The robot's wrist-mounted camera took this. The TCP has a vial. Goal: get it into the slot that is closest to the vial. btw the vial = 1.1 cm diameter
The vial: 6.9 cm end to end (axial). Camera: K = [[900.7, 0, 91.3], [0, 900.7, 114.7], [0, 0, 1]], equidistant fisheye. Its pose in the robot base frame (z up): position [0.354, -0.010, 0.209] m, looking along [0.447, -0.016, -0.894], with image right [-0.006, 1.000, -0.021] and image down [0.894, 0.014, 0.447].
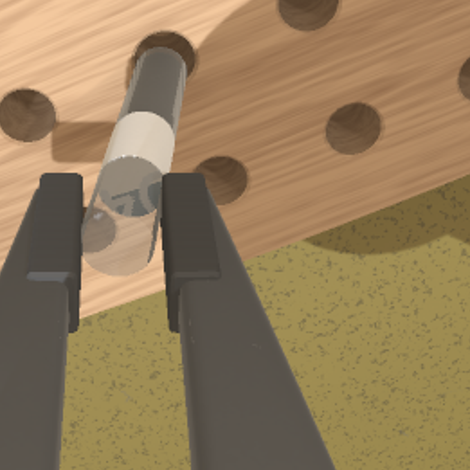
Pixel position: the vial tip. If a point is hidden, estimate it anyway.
x=161, y=70
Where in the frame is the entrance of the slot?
x=165, y=61
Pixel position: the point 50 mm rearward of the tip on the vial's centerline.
x=132, y=181
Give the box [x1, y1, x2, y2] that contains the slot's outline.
[134, 32, 195, 89]
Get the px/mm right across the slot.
4.7
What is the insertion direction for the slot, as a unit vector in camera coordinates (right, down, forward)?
[0.02, -0.45, 0.89]
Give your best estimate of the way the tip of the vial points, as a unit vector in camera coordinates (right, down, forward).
[0.16, -0.40, 0.90]
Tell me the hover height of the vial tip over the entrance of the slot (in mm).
2.8 mm
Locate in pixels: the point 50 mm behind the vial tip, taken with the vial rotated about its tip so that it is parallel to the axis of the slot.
x=176, y=194
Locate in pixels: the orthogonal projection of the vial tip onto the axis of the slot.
x=165, y=66
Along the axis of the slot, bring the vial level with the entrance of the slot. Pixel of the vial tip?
x=160, y=64
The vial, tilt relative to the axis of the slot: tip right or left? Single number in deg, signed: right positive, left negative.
8
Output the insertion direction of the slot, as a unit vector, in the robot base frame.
[0.00, 0.00, -1.00]
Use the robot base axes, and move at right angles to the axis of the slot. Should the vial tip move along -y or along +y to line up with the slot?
+y
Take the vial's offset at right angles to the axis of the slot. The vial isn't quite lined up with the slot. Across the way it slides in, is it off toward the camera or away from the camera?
away
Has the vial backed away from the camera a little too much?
Yes
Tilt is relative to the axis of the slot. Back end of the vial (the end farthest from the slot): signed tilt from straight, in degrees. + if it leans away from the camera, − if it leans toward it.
-4°
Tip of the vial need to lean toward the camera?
Yes
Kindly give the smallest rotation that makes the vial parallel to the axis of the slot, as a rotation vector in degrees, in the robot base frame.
[-8, 2, 0]
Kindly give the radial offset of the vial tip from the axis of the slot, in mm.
1.2 mm
